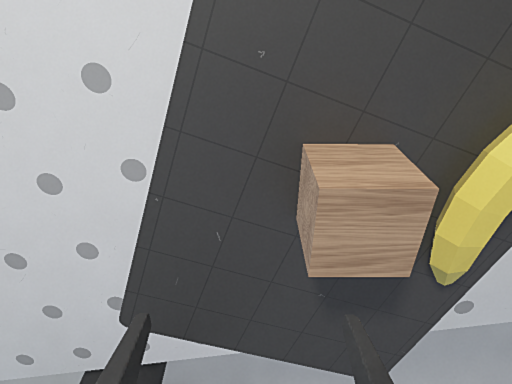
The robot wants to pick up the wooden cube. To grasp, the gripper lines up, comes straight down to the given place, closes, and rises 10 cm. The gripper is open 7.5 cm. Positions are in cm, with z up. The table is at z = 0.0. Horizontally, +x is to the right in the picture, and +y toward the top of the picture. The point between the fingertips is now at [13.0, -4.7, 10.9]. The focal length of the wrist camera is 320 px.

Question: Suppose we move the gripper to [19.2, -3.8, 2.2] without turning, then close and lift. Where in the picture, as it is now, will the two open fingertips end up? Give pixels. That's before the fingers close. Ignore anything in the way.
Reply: [288, 188] and [410, 190]

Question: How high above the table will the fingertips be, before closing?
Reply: 2.2 cm

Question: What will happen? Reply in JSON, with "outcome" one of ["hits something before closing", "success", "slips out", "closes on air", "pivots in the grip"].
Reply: {"outcome": "success"}
